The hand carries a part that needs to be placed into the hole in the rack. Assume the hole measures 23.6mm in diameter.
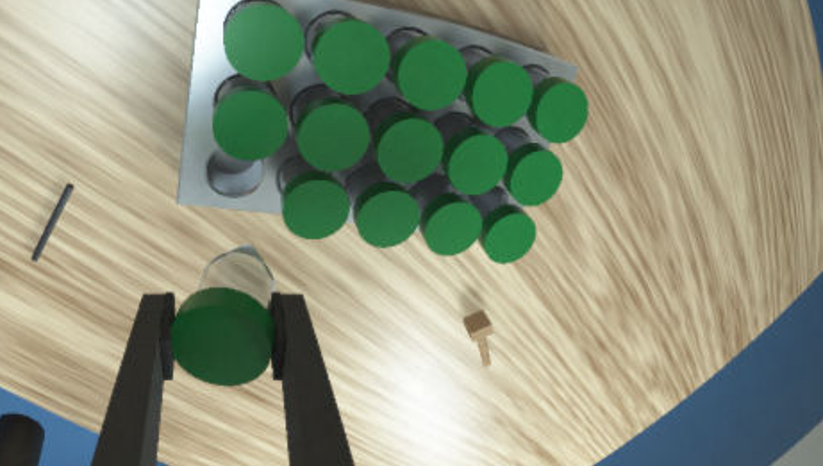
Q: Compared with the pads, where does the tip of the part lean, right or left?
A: right
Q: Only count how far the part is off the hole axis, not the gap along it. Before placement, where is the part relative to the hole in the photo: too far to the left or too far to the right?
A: It's too far to the right.
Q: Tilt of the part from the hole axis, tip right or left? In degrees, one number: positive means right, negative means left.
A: 12
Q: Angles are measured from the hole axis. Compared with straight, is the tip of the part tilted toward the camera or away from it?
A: The tip is tilted 5° away from the camera.
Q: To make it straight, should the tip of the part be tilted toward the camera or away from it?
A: The tip should be tilted 5° toward the camera.
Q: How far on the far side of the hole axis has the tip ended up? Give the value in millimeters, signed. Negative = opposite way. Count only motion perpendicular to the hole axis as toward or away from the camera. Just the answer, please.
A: 0.2
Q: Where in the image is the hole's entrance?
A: [234, 171]
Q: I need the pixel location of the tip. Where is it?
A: [248, 251]
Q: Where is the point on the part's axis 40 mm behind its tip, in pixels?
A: [225, 326]
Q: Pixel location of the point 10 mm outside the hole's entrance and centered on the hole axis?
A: [236, 181]
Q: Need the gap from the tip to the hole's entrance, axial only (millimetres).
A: 61.2 mm
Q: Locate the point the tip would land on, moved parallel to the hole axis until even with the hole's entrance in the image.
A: [238, 171]
